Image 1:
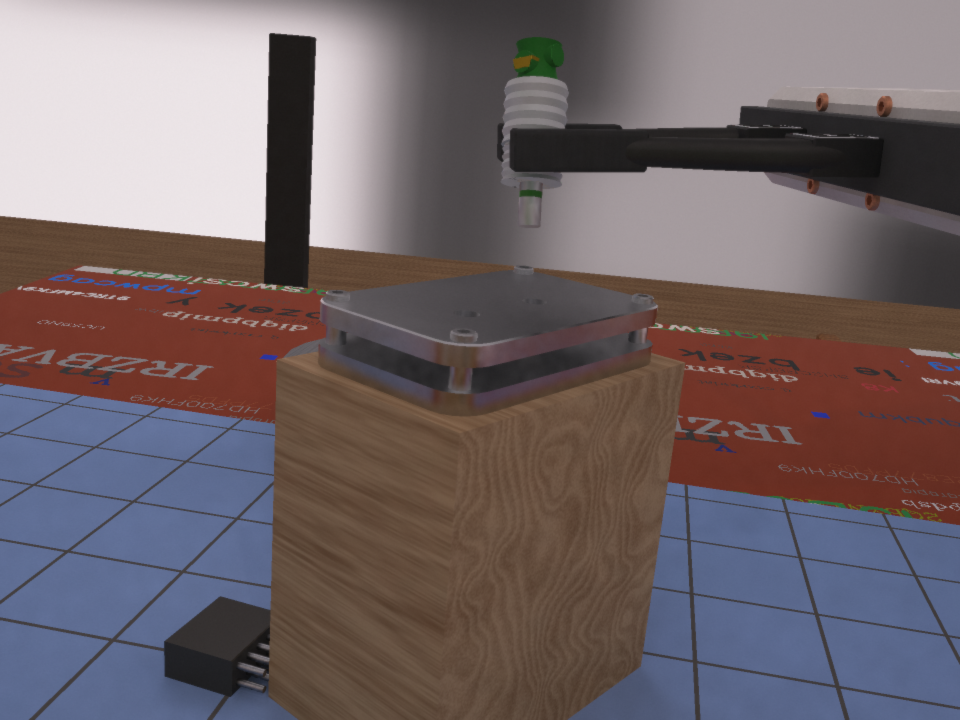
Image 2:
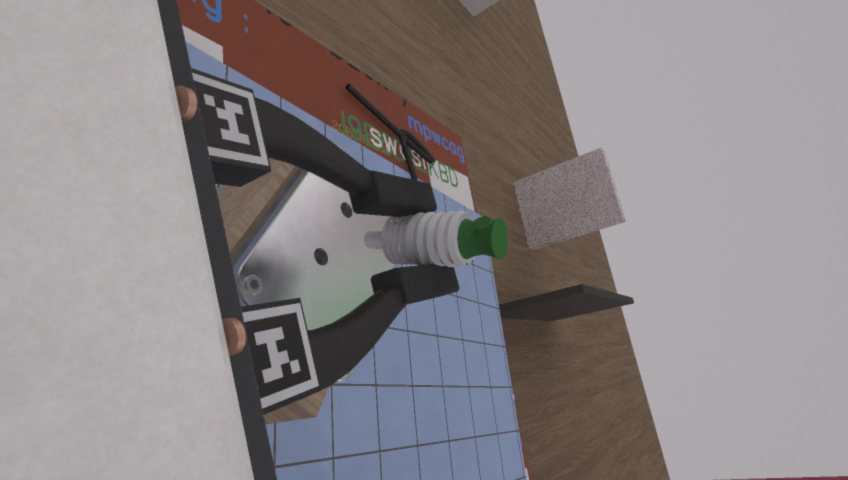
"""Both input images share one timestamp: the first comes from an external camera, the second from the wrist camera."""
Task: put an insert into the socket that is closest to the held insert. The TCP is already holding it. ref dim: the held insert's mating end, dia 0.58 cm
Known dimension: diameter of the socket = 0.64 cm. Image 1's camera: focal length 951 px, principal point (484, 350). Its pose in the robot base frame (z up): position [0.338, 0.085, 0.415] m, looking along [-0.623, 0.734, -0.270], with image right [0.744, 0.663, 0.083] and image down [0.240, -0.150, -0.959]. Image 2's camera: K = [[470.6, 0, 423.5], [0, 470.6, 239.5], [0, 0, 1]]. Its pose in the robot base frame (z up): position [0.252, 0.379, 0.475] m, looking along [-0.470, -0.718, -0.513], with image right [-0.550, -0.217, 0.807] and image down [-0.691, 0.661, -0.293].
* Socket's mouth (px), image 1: (534, 301)
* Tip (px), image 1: (528, 226)
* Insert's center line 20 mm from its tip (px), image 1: (533, 147)
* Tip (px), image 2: (369, 239)
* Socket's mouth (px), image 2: (321, 256)
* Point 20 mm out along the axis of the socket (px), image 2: (364, 239)
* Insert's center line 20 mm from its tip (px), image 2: (420, 239)
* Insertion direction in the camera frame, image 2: [-0.81, 0.29, 0.51]
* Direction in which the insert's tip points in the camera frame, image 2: [-0.84, 0.01, 0.54]
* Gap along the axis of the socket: 19 mm
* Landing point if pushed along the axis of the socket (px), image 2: (328, 256)
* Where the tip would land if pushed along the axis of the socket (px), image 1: (521, 300)
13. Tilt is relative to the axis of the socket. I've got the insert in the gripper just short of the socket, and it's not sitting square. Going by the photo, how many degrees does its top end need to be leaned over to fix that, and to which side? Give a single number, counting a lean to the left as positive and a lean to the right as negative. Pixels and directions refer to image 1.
-2°
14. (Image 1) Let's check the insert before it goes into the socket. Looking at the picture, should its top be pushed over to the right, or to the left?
Right
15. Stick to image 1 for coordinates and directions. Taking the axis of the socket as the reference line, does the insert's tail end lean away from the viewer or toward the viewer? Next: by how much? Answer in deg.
16° away
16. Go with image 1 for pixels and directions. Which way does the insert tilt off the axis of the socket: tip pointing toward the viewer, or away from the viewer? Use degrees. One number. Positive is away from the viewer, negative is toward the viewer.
-16
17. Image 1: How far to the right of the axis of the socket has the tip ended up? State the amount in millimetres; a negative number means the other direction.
-3
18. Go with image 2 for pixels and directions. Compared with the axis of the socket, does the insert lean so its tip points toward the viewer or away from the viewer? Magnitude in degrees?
4° away
